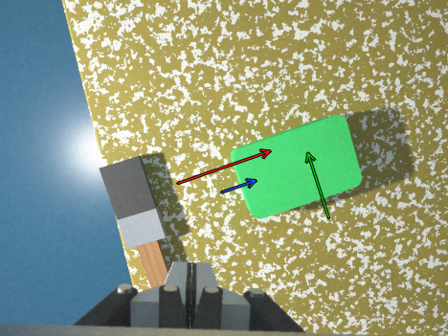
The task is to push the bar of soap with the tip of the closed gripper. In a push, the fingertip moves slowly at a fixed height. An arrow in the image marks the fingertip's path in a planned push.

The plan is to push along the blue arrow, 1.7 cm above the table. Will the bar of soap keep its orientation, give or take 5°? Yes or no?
Yes
